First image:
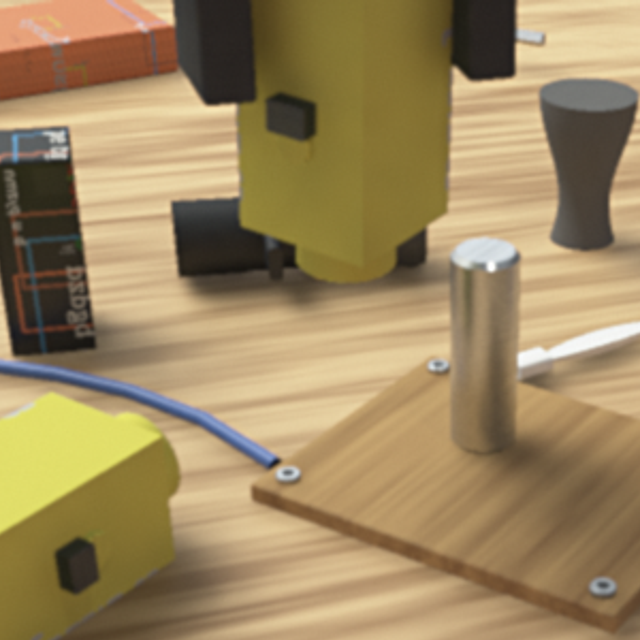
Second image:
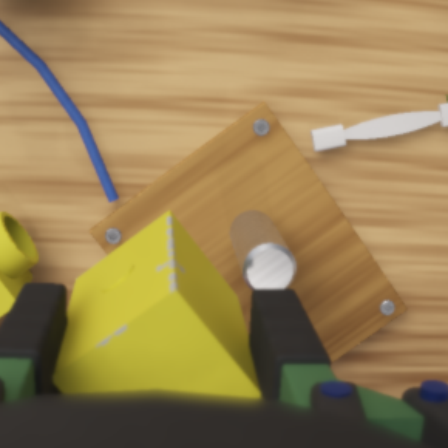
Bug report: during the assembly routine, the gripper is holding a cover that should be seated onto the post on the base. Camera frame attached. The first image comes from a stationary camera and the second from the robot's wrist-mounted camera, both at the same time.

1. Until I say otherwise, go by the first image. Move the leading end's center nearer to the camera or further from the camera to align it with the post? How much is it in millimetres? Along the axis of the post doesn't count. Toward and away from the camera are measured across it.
10 mm further
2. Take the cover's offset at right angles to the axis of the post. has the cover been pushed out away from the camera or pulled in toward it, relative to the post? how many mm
pulled in toward the camera, 10 mm
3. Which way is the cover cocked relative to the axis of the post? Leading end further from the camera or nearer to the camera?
Further
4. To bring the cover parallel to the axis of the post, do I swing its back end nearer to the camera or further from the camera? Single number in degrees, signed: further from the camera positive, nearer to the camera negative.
3
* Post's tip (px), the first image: (486, 250)
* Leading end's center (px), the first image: (346, 260)
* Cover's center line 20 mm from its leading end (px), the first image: (346, 163)
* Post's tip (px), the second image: (270, 271)
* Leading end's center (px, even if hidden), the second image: (157, 275)
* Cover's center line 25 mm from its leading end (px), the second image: (157, 314)
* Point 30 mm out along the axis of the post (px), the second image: (288, 309)
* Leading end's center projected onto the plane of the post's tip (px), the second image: (157, 273)
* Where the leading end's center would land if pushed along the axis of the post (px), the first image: (346, 271)
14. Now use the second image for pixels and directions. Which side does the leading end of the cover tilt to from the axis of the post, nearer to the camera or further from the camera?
Nearer
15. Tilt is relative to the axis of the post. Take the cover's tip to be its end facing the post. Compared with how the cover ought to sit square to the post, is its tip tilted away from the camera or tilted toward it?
Toward it
